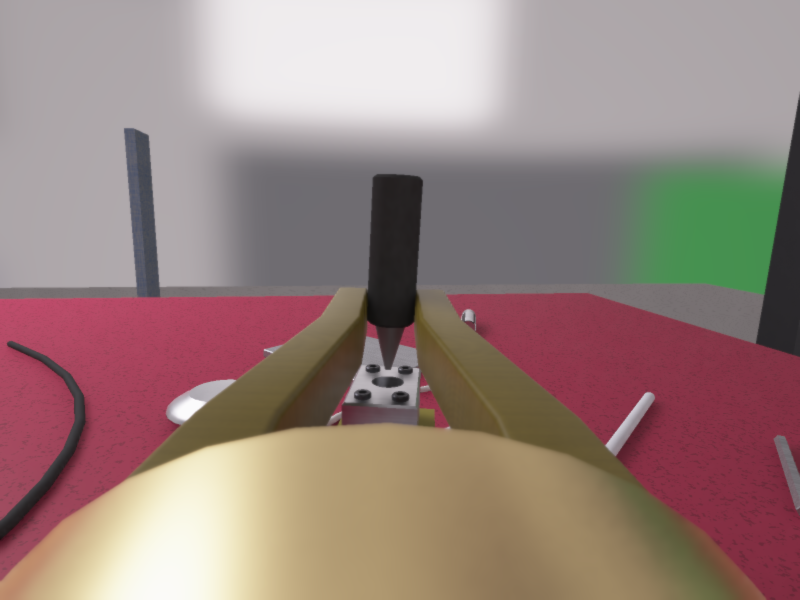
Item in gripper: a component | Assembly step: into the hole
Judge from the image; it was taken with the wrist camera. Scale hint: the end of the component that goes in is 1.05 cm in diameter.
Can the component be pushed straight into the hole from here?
Yes. It's lined up and straight, so push it straight in.
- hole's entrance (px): (387, 381)
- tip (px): (387, 369)
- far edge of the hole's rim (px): (387, 376)
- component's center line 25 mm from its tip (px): (391, 295)
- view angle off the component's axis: 71.1°
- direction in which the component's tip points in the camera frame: [-0.05, 0.98, 0.19]
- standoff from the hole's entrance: 4 mm
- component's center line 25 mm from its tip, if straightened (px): (389, 295)
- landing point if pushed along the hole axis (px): (387, 381)
